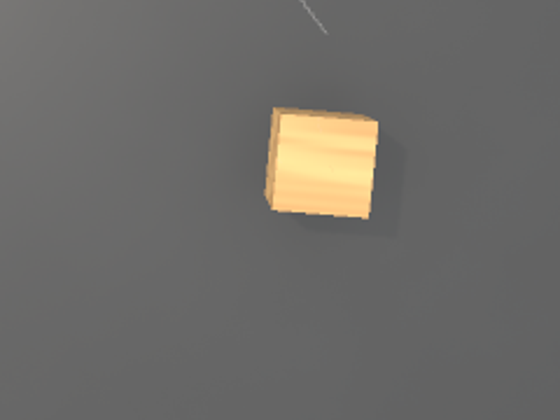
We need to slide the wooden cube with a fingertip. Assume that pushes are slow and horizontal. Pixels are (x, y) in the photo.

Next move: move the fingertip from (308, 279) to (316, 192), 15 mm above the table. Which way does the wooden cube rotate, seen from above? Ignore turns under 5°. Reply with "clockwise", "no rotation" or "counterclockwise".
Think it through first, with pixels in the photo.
In the photo, it goes mostly up.
The center of mass is at (318, 160).
The push's line passes through the center of mass.
Pushing up, through the center of mass, slides it with almost no turn.
Answer: no rotation
